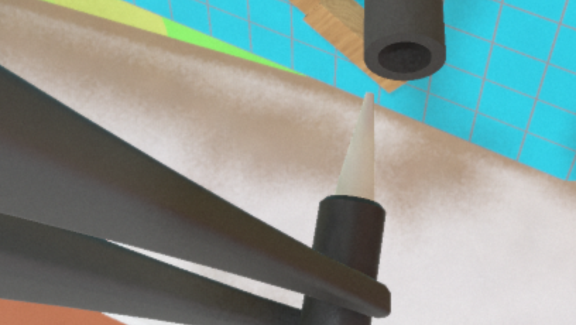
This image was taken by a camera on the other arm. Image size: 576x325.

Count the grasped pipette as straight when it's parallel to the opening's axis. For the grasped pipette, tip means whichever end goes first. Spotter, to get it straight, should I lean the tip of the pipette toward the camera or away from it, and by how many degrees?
Away from the camera, 14°
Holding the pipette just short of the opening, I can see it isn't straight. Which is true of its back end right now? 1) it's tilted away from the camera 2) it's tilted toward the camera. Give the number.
1
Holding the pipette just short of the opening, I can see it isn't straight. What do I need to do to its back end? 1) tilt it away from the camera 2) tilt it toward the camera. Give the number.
2
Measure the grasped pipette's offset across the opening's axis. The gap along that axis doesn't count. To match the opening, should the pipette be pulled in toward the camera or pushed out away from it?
Pulled in
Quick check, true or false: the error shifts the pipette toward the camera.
False
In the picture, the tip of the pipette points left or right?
right
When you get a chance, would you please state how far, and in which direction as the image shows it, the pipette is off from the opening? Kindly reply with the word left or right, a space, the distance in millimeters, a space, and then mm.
left 6.4 mm
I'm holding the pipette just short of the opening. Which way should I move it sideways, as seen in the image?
Right.
